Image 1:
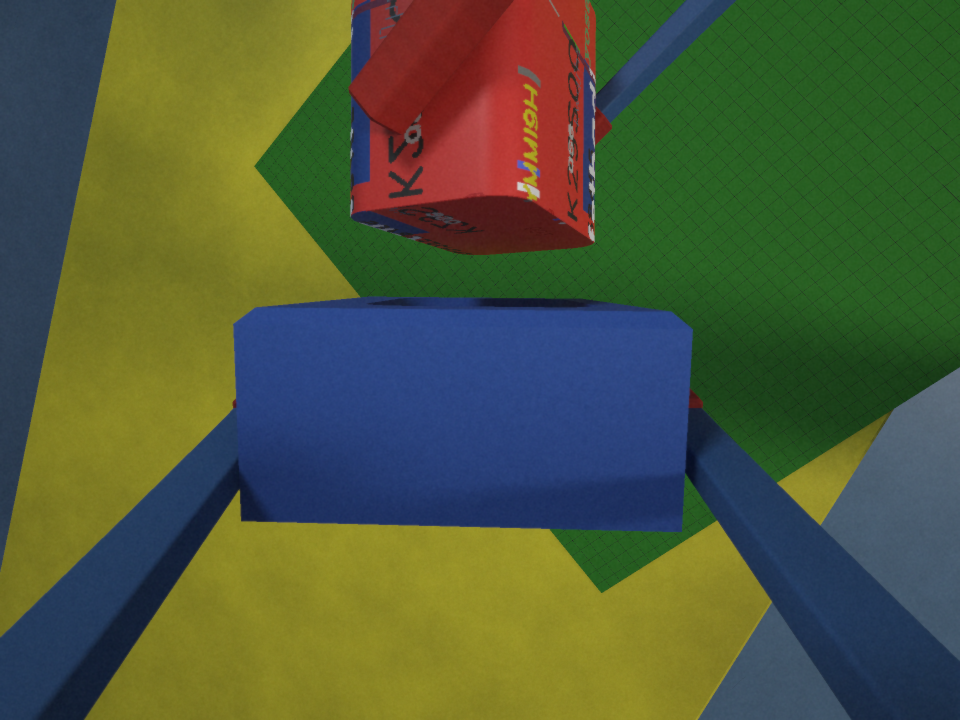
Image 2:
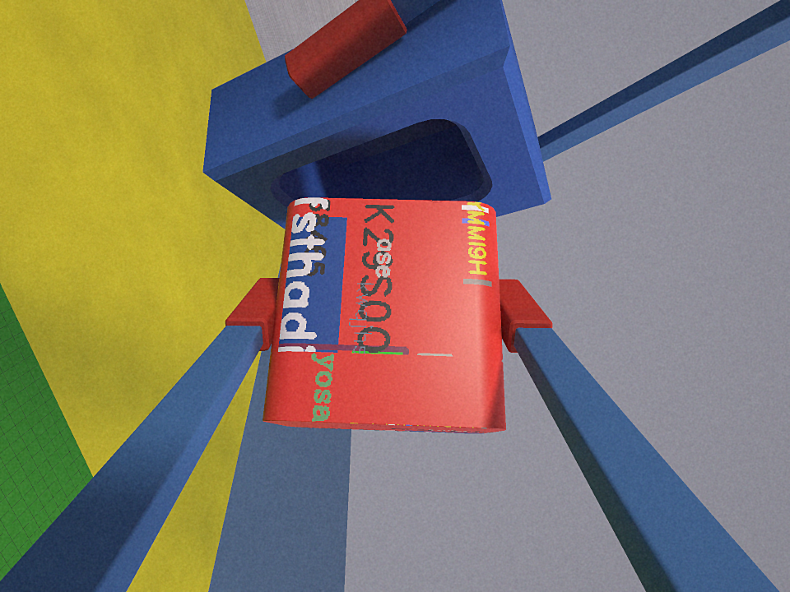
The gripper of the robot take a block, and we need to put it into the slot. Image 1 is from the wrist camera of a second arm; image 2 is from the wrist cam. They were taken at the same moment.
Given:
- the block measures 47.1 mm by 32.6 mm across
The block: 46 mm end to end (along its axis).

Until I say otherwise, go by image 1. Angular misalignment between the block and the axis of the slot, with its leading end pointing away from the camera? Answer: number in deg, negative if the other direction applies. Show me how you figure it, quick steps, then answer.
Leading end at [484, 232]
30 mm back along its center line: [485, 73]
If it were straight, that would be at [486, 65]
The difference has a component of 6.7 px away from the camera
At about 2.05 px/mm, that's 6.7 / 2.05 = 3.3 mm
Its back end leans asin(3.3 / 30) = 6° that way, so its leading end points toward the camera
So: -6
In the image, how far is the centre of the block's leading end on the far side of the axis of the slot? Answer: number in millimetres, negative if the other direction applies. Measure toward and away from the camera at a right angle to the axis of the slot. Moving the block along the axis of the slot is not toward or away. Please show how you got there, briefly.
Image 1: leading end at [484, 232], slot at [482, 301]
Image 2: leading end at [391, 232], slot at [383, 190]
Let g be the gap along the axis, d the offset away from image 1's camera, and s the offset to the right in image 1
s ≈ 0.3 mm
In image 1 it looks 12.9 mm out along the axis: 1.0 g + 0.03 d = 12.9
In image 2 it looks 1.3 mm across the axis (right is positive): -0.91 d - 0.41 s = 1.3
Solving: g = 12.9 mm, d = -1.6 mm
So: -1.6
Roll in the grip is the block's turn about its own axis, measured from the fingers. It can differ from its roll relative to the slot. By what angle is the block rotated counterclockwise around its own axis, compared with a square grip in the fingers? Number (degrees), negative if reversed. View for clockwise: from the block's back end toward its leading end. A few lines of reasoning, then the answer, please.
Across its leading end, its midline runs from [411, 239] to [568, 224]
Square in the fingers, that would run from [412, 239] to [568, 224]
So it's rolled about 1° counterclockwise
So: 1
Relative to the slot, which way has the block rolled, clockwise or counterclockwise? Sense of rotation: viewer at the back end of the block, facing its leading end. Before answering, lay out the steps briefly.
Across its leading end, its midline runs from [411, 239] to [568, 224]
Matched to the slot, that would run from [399, 232] to [571, 232]
So it's rolled about 25° clockwise
So: clockwise
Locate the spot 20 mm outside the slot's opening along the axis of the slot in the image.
[483, 196]
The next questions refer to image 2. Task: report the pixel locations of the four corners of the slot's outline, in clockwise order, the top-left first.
[267, 185], [451, 117], [490, 195], [337, 240]
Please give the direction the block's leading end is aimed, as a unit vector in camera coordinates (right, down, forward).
[0.04, -0.94, 0.33]
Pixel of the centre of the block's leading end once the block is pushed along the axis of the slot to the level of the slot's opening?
[388, 188]
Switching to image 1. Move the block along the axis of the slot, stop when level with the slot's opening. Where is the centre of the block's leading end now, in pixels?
[484, 301]
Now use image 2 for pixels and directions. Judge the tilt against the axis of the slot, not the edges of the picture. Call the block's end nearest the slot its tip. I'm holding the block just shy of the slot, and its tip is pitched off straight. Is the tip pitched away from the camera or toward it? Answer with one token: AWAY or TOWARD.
TOWARD
